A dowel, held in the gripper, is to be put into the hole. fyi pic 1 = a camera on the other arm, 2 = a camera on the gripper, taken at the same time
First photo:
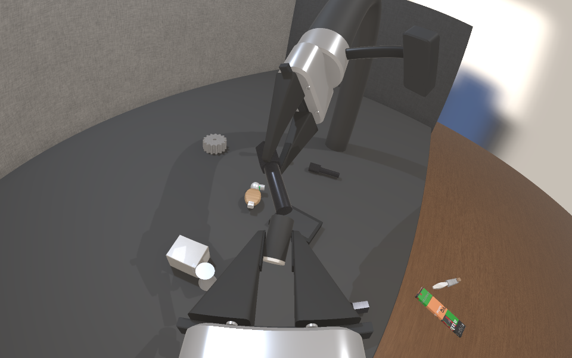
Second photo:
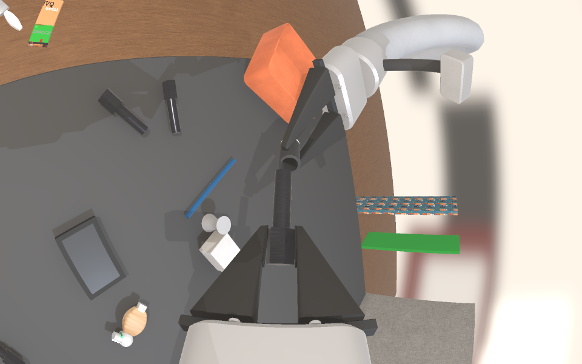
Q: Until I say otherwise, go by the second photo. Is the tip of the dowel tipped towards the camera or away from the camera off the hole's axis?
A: Towards

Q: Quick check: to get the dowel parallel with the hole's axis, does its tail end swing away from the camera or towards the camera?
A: Towards
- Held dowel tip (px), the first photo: (284, 211)

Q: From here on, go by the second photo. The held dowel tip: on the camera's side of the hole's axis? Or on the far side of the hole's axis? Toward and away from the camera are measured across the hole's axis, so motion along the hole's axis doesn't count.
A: Far side

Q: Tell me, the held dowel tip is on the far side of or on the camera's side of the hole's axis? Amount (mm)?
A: 2.4 mm to the far side
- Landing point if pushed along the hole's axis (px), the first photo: (282, 220)
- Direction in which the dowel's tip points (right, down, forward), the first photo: [0.26, 0.78, -0.57]
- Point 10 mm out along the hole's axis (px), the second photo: (289, 172)
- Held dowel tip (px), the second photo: (283, 172)
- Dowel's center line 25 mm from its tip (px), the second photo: (282, 204)
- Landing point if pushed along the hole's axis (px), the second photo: (283, 167)
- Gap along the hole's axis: 7.0 mm
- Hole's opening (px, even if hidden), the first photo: (282, 218)
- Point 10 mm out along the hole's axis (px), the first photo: (285, 205)
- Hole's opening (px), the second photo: (289, 164)
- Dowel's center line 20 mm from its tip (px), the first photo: (277, 189)

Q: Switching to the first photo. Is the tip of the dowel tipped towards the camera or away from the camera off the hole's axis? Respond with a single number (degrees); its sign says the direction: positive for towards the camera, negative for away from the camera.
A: 15

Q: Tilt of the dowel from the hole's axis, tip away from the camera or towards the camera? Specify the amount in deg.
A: 15° towards
